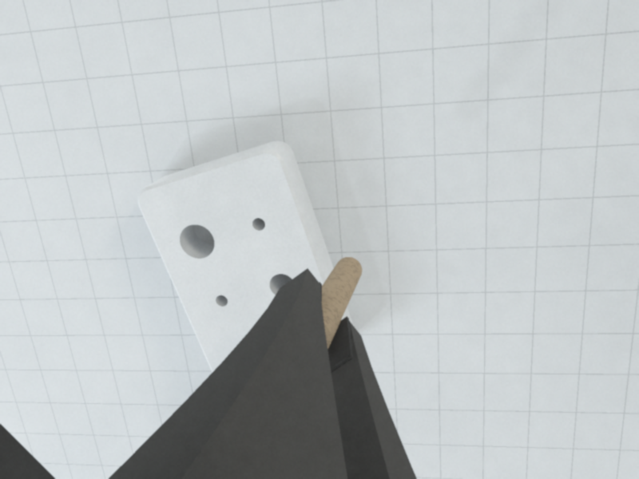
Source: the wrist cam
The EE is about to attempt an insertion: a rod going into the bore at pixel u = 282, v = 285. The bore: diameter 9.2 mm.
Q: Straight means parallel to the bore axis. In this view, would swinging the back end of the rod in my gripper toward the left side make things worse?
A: Yes

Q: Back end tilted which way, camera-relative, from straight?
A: Toward the camera.

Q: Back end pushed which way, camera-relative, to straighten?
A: Away from the camera.

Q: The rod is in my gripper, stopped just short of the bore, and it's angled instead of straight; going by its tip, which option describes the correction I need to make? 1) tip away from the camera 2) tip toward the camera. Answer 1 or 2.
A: 2

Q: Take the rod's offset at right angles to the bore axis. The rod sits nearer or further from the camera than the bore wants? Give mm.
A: Nearer, 26.4 mm.

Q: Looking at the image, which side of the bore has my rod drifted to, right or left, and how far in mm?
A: Right, 18.2 mm
